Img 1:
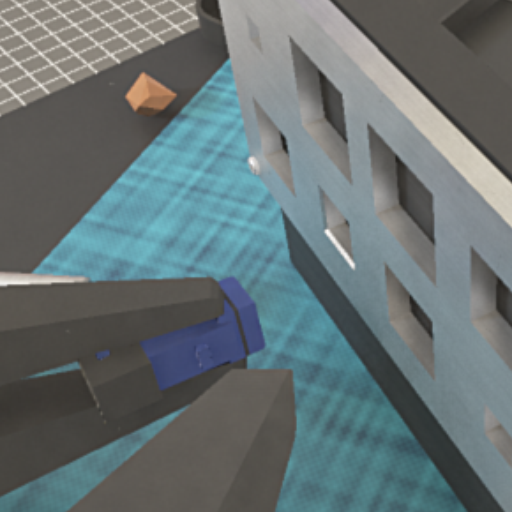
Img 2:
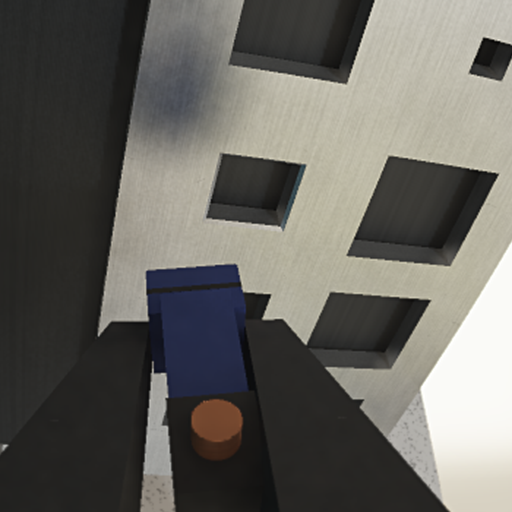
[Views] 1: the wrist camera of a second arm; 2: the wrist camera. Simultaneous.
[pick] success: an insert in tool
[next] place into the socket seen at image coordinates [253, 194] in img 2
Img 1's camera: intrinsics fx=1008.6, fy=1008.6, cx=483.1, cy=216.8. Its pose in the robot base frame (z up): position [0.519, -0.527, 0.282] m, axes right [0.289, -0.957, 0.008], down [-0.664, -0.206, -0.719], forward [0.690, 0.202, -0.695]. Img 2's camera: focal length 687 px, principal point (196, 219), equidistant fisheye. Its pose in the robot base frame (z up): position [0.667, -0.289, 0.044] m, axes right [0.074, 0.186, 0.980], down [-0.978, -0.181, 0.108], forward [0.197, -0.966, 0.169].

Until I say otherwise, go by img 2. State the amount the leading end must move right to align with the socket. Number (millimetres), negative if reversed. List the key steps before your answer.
Leading end at (192, 297), socket at (253, 194)
Gap along the axis ≈ 30.0 mm
Pushed straight in, it lands at (183, 197)
Its miss has a component of 69.2 px left
Scale that way ≈ 4.64 px/mm
Offset = 69.2 / 4.64 = 14.9 mm
=> 14.9
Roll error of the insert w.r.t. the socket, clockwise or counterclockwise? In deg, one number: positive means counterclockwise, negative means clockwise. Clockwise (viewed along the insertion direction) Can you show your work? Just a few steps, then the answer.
Across its leading end, its midline runs from (150, 300) to (233, 293)
Matched to the socket, that would run from (150, 294) to (232, 299)
So it's rolled about 12° counterclockwise
=> 12
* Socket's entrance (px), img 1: (336, 227)
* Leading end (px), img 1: (250, 311)
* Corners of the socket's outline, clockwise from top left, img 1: (319, 187), (347, 223), (352, 266), (325, 230)
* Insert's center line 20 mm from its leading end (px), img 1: (181, 339)
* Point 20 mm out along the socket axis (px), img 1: (271, 254)
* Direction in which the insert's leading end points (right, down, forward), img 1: [0.84, -0.35, 0.42]
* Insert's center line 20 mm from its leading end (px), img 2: (203, 385)
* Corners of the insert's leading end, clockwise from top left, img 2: (147, 270), (234, 263), (232, 321), (152, 327)
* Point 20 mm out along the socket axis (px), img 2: (266, 256)
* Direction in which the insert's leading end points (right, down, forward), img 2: [-0.09, -0.63, 0.77]
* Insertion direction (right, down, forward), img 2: [-0.06, -0.63, 0.77]
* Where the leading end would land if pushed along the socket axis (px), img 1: (345, 268)
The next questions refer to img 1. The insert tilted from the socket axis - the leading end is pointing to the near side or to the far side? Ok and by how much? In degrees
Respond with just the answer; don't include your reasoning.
1 degree to the far side
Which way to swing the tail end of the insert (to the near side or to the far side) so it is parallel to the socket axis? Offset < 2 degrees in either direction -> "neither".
neither
